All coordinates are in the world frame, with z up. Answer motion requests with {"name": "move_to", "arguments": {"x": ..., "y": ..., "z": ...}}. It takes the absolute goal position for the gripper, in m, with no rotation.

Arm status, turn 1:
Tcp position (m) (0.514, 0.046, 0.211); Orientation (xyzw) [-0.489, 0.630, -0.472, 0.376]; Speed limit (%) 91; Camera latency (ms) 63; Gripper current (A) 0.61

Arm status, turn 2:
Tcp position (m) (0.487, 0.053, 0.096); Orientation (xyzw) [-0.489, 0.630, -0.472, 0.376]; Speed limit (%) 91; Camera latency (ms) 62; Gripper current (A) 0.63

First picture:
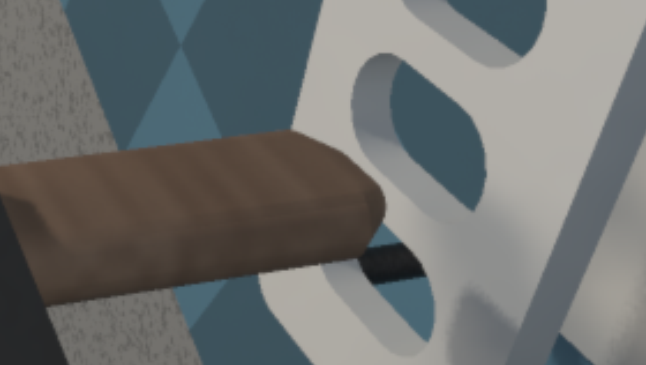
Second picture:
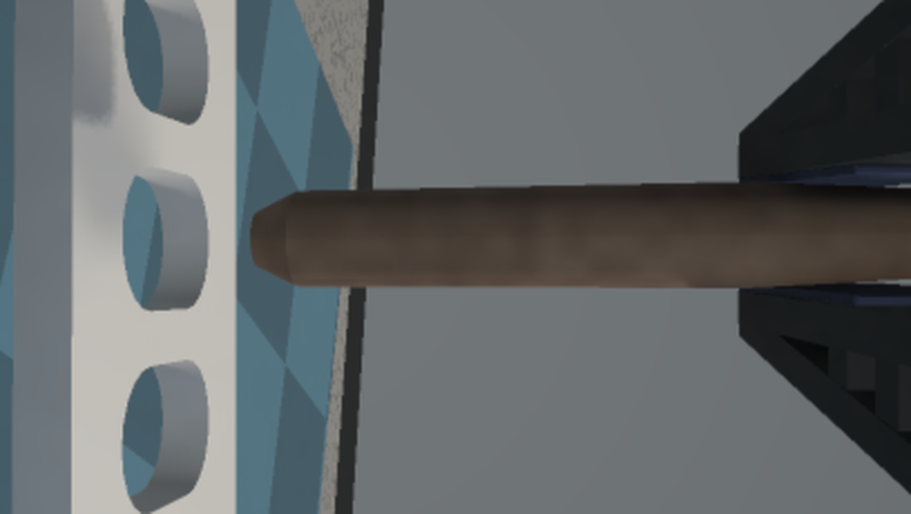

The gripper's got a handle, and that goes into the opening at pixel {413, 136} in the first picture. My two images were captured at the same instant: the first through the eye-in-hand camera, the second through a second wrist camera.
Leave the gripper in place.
{"name": "move_to", "arguments": {"x": 0.487, "y": 0.053, "z": 0.096}}
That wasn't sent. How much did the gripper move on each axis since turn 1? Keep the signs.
(-0.027, 0.007, -0.115)
